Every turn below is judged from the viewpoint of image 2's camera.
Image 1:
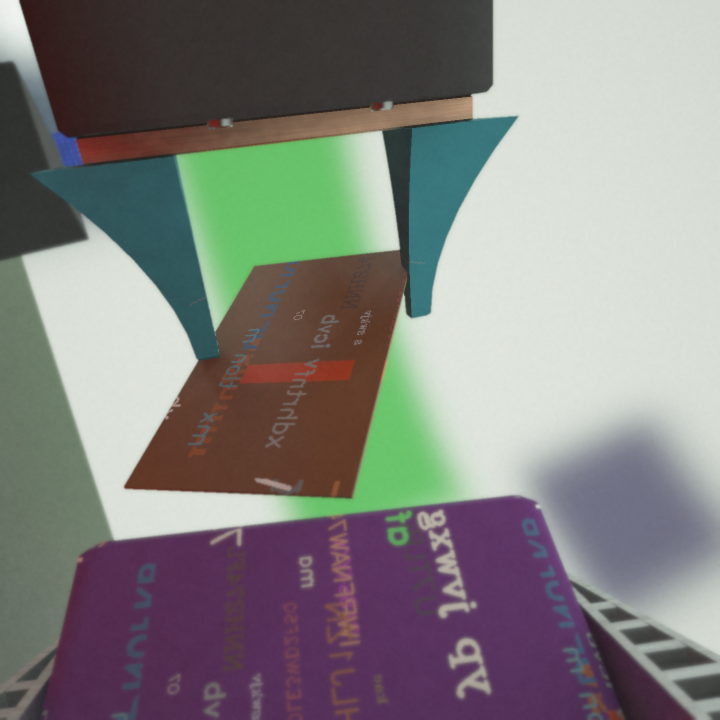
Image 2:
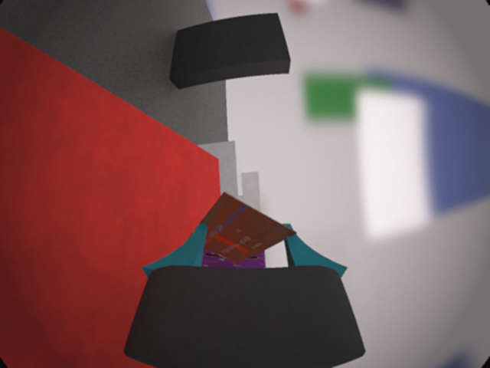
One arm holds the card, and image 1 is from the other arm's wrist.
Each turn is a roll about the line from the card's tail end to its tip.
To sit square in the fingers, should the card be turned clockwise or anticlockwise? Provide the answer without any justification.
Anticlockwise
